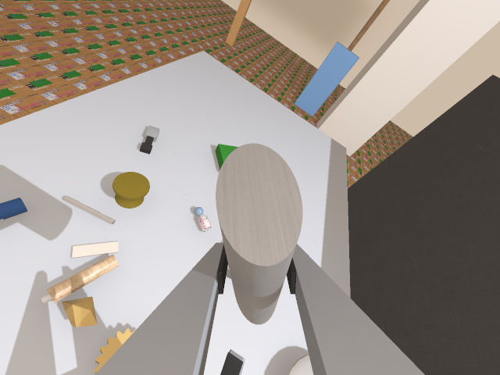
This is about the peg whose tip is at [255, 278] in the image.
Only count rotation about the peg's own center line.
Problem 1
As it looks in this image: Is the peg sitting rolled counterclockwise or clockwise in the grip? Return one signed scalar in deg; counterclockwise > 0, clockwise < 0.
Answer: 5
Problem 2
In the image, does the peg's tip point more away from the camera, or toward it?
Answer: Away
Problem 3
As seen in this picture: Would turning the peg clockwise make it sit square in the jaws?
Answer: Yes
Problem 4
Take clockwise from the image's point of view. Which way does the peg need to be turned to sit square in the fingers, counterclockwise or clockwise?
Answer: Clockwise
